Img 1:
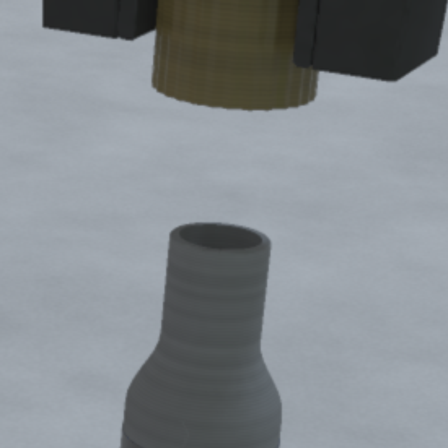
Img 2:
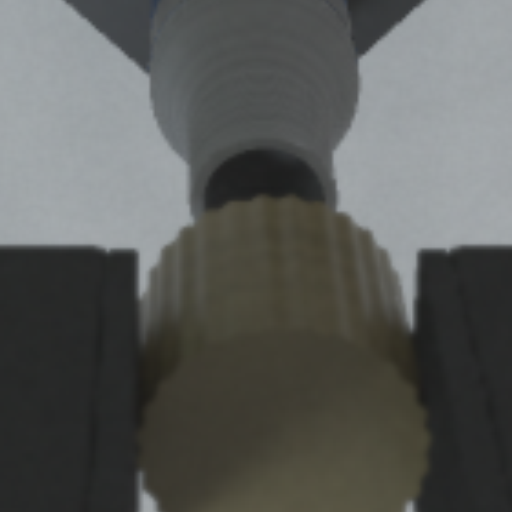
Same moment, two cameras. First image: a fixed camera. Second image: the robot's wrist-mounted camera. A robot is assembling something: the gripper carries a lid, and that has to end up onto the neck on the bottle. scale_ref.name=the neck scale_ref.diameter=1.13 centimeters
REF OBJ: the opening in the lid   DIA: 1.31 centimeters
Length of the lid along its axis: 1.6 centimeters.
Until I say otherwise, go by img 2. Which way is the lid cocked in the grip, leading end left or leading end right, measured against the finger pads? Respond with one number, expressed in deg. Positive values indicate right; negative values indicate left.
0.0
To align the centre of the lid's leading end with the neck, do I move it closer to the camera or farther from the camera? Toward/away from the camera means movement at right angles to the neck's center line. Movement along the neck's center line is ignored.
farther
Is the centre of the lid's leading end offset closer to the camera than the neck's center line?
yes
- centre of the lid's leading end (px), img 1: (233, 89)
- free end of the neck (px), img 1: (220, 236)
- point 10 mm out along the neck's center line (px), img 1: (229, 149)
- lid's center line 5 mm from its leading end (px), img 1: (237, 44)
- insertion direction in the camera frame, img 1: [-0.05, 0.93, 0.36]
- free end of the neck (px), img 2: (263, 202)
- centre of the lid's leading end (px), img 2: (272, 311)
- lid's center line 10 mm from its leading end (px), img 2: (278, 394)
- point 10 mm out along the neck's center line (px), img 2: (268, 269)
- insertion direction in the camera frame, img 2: [0.00, -0.45, 0.89]
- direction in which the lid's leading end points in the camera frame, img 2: [0.00, -0.45, 0.89]
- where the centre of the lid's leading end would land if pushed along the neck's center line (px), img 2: (263, 193)
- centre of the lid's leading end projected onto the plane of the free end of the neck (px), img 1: (218, 238)
